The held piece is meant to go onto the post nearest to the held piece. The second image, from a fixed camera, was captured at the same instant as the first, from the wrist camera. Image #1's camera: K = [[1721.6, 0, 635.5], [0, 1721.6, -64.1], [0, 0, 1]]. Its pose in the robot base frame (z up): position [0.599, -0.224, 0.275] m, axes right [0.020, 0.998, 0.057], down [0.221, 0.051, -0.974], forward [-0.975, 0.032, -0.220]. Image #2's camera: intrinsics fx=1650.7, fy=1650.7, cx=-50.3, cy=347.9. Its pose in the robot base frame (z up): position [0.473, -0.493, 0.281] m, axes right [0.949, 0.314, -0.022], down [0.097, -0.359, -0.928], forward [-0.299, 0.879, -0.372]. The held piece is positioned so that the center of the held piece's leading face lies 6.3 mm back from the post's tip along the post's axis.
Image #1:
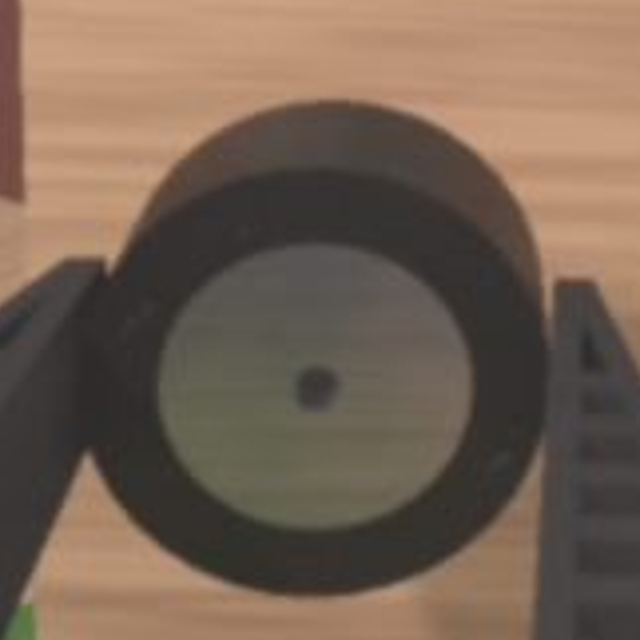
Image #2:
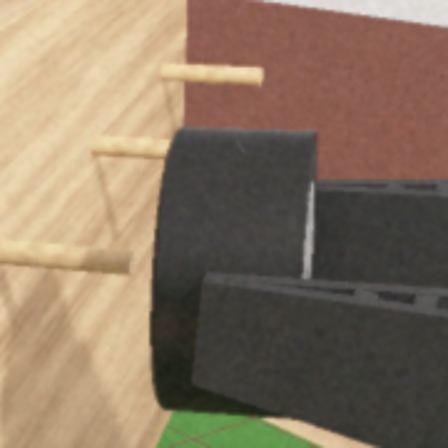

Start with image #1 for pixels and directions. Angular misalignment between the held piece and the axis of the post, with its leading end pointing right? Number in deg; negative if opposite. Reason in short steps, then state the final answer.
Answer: Leading end at [335, 295]
20 mm back along its center line: [317, 383]
If it were straight, that would be at [304, 384]
The difference has a component of 12.3 px right
At about 10.44 px/mm, that's 12.3 / 10.44 = 1.2 mm
Its rear end leans asin(1.2 / 20) = 3° that way, so its leading end points left
=> -3
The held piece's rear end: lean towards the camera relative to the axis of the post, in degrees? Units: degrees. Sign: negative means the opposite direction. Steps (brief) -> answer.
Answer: If it were straight, the held piece would be seen about 26° from end-on
It's seen about 25° from end-on
Its rear end leans 26 - 25 = 1° towards the camera, so its leading end points away from the camera
=> 1
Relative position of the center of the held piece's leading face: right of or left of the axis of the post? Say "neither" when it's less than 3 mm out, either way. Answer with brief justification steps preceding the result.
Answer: Leading end at [335, 295], post at [357, 272]
Gap along the axis ≈ 6.3 mm
Pushed straight on, it lands at [343, 271]
Its miss has a component of 13.1 px left
Scale that way ≈ 9.03 px/mm
Offset = 13.1 / 9.03 = 1.5 mm
=> neither
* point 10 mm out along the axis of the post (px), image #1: [344, 311]
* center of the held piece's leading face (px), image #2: [169, 268]
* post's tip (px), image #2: [132, 263]
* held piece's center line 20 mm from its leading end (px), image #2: [298, 276]
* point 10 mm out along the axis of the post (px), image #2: [194, 268]
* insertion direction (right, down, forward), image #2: [-0.95, -0.10, 0.30]
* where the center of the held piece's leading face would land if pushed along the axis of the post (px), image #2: [130, 265]
